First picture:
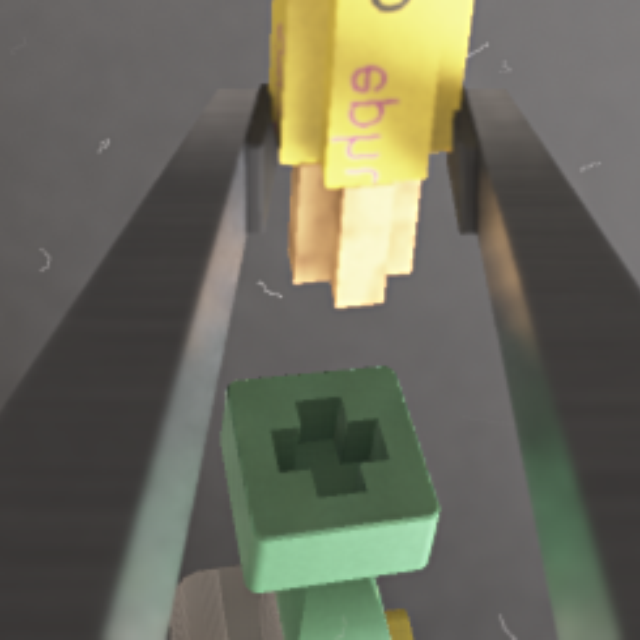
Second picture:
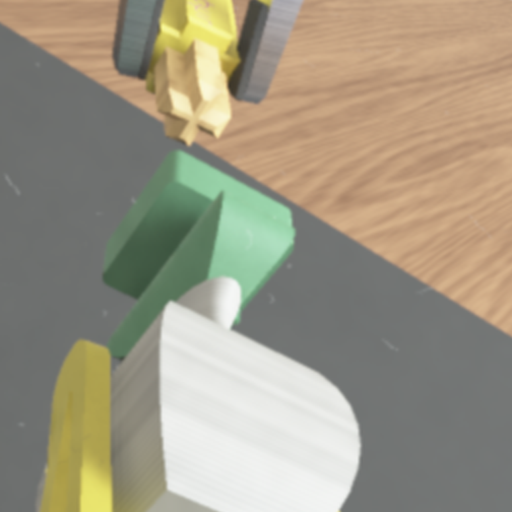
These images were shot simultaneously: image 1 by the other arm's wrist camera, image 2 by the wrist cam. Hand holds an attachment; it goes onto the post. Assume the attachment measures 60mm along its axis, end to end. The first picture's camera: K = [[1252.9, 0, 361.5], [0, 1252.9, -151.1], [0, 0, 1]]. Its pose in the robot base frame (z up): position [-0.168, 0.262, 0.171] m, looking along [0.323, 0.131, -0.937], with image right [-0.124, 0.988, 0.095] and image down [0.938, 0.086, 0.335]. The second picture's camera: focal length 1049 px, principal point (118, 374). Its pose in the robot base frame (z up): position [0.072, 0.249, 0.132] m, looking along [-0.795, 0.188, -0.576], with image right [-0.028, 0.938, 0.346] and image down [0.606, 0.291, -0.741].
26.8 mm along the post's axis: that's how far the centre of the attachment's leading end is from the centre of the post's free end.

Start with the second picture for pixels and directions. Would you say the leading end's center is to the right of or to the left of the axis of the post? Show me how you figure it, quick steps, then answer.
Leading end at (196, 229), post at (194, 119)
Gap along the axis ≈ 26.8 mm
Pushed straight on, it lands at (187, 130)
Its miss has a component of 7.3 px left
Scale that way ≈ 6.18 px/mm
Offset = 7.3 / 6.18 = 1.2 mm
So: Left

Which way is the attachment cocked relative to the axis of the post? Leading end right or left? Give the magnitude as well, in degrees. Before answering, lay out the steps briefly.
Leading end at (196, 229)
50 mm back along its center line: (190, 492)
If it were straight, that would be at (220, 501)
The difference has a component of 29.2 px left
At about 9.07 px/mm, that's 29.2 / 9.07 = 3.2 mm
Its tail end leans asin(3.2 / 50) = 4° that way, so its leading end points right
So: 4 deg right

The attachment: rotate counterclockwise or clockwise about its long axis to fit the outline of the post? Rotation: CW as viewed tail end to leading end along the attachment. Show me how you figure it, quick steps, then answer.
Across its leading end, its midline runs from (136, 198) to (254, 259)
Matched to the post, that would run from (134, 201) to (256, 256)
So it's rolled about 3° clockwise
So: Counterclockwise

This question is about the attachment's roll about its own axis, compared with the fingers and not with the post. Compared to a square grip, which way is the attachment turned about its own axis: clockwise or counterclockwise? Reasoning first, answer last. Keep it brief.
Across its leading end, its midline runs from (136, 198) to (254, 259)
Square in the fingers, that would run from (134, 201) to (256, 256)
So it's rolled about 3° clockwise
So: Clockwise

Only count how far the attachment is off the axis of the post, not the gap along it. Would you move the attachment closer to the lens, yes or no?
Yes

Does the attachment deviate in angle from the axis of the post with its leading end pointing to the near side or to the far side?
Far side

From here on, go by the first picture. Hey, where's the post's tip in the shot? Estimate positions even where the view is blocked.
(347, 274)

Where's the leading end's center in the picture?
(329, 444)

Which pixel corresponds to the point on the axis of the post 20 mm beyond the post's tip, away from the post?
(336, 417)

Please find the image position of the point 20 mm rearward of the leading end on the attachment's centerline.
(307, 565)

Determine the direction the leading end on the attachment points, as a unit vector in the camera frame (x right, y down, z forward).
[0.14, -0.90, -0.42]

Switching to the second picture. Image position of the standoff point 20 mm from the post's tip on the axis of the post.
(201, 191)

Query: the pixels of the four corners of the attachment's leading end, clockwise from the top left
(173, 145), (294, 210), (217, 304), (102, 247)

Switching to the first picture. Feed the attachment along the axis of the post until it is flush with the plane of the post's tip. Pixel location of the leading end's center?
(344, 258)

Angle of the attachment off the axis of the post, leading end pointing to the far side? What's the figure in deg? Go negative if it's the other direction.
1
